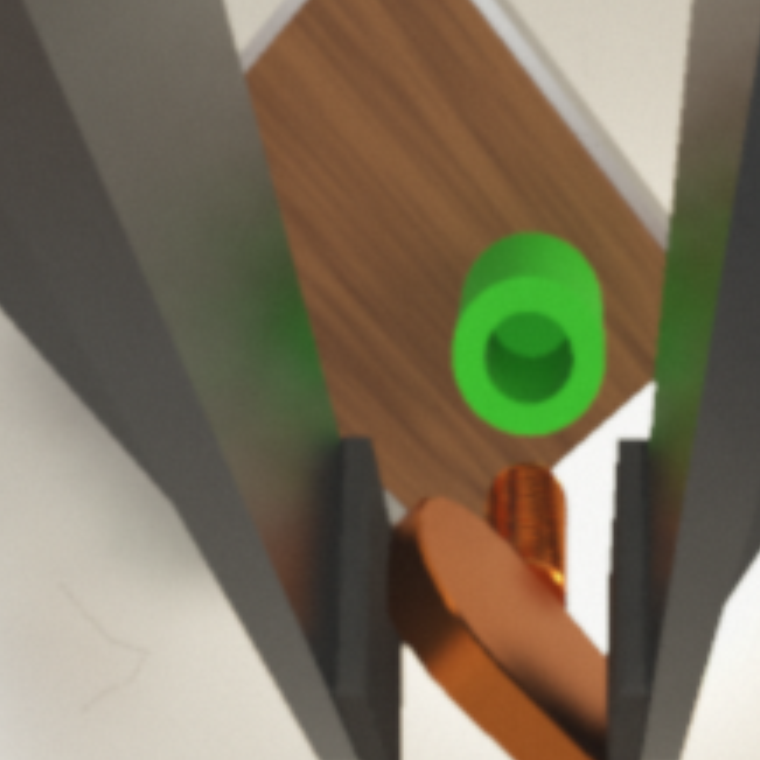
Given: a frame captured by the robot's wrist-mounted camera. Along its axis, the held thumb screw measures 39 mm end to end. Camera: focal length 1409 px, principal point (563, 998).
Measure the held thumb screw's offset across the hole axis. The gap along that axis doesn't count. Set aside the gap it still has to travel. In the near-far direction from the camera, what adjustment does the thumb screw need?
Move it nearer the camera.
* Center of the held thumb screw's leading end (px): (528, 501)
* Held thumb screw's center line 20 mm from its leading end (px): (523, 601)
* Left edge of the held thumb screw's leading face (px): (487, 498)
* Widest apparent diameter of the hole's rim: 94 px
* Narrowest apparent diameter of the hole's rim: 89 px
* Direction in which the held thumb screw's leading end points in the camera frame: [0.00, -0.68, 0.73]
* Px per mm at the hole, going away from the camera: 10.4
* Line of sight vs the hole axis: 19 deg
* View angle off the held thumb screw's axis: 24 deg
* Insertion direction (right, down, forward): [0.00, -0.68, 0.73]
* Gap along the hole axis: 0.0175 m
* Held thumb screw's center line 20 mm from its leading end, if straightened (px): (523, 601)
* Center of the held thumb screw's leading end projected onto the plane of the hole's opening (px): (531, 429)
